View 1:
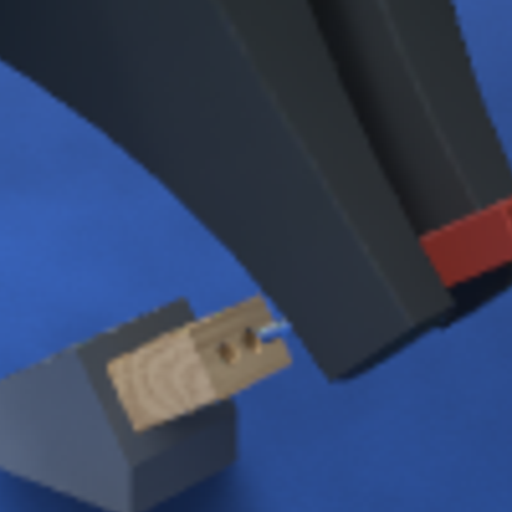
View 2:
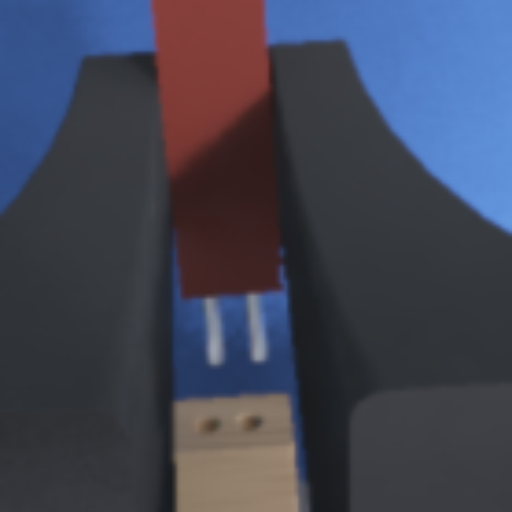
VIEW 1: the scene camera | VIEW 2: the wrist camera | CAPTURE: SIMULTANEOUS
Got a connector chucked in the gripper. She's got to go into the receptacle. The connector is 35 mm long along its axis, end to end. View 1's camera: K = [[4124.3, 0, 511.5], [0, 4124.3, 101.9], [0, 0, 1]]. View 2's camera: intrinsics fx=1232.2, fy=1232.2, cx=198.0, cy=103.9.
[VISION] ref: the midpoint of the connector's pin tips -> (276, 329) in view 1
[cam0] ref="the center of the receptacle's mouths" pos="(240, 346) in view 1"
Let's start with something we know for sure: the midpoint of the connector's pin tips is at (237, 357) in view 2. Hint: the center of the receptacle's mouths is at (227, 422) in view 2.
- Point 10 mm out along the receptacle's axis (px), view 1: (311, 316)
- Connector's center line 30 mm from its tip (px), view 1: (502, 232)
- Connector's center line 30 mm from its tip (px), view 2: (208, 9)
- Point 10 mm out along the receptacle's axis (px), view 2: (218, 320)
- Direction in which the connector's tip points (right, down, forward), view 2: [0.08, 0.92, 0.38]
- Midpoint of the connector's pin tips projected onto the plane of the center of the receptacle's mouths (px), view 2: (243, 423)
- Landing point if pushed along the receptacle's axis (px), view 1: (230, 348)
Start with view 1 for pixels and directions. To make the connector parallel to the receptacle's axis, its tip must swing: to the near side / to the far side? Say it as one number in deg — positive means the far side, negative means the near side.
0
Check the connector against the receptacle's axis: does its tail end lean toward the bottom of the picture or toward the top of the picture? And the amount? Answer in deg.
0 degrees
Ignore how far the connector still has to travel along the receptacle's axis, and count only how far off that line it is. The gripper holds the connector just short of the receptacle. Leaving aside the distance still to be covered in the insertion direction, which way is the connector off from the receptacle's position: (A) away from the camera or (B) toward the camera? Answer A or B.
B
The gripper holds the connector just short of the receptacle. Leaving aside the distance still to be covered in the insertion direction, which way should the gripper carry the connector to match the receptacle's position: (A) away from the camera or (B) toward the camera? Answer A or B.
A
